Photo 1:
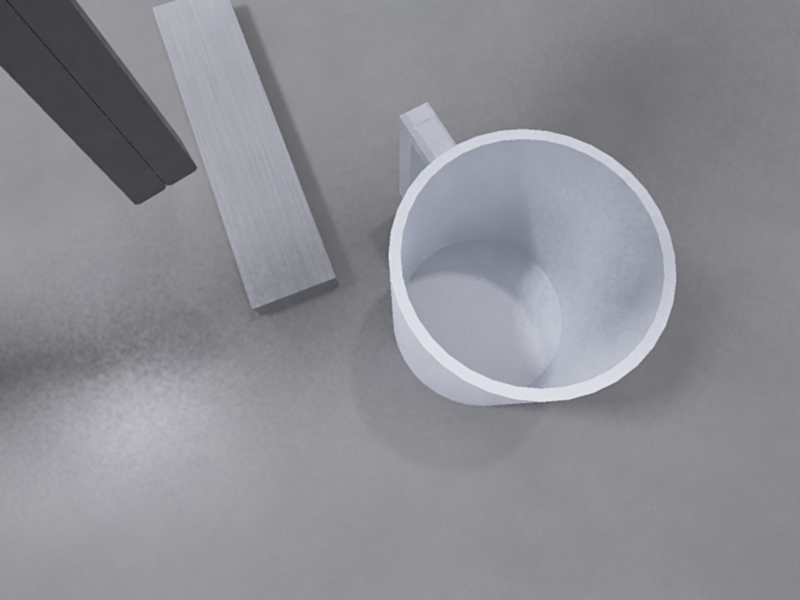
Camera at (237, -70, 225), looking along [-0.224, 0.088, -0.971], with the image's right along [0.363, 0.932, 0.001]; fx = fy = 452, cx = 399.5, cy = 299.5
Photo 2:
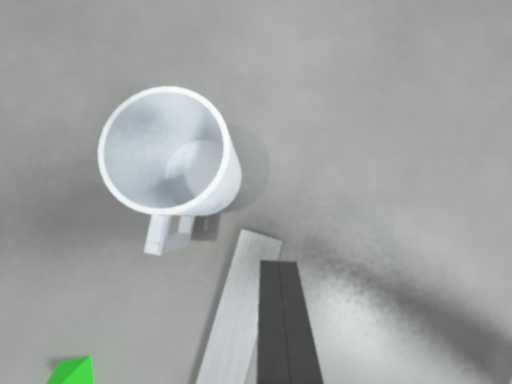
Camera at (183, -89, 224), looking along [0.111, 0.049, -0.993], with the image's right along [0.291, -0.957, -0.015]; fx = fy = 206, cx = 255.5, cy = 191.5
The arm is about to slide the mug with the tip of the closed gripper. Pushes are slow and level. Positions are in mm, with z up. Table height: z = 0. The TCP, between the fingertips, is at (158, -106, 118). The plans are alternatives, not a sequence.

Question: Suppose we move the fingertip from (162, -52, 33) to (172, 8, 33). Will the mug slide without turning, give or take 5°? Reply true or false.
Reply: false

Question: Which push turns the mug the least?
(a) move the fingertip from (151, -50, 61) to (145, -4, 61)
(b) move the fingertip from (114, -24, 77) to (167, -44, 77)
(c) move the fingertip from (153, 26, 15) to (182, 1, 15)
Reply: (c)

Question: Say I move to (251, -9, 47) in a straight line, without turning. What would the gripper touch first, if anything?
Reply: The mug

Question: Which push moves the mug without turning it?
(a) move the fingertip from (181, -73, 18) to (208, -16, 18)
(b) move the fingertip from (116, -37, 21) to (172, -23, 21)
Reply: (b)

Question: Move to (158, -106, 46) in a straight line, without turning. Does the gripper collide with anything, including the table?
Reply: No

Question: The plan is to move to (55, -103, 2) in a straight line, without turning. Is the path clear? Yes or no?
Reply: No
